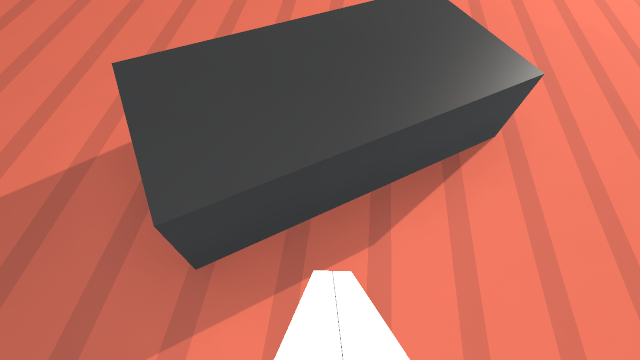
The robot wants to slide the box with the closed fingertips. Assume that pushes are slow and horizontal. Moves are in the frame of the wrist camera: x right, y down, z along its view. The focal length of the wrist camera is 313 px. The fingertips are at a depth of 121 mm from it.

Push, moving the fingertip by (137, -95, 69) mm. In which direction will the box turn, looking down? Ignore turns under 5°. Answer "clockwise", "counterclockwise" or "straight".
straight
